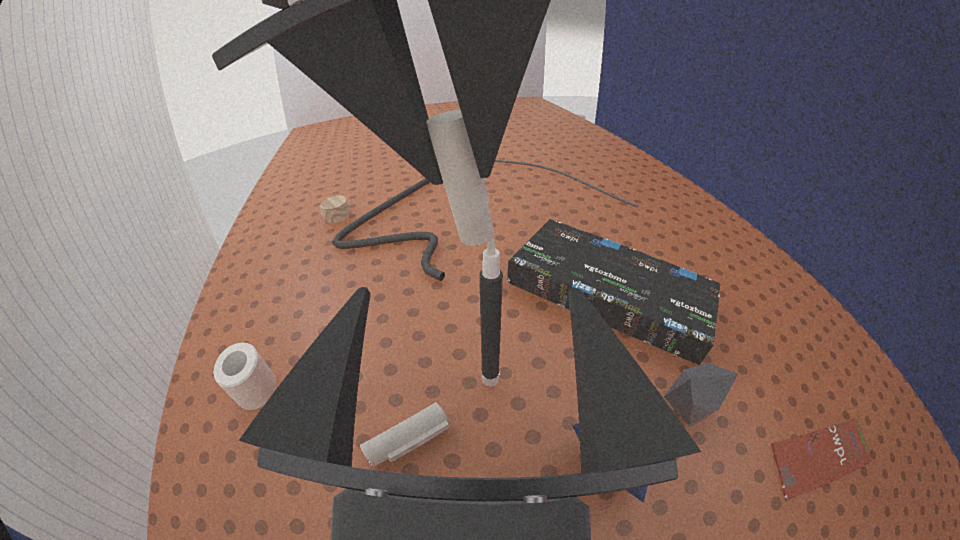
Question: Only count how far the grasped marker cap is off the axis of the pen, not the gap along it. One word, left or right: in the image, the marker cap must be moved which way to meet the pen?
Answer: right
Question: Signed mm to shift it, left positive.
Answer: -5 mm
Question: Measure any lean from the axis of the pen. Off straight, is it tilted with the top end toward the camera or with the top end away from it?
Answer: Top toward
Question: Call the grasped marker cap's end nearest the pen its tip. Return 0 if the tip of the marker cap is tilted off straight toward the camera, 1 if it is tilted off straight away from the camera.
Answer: 1
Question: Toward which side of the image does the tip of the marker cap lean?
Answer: Right
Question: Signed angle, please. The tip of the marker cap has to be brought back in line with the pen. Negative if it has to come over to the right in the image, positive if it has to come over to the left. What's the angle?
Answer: 11°
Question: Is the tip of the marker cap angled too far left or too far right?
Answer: Too far right
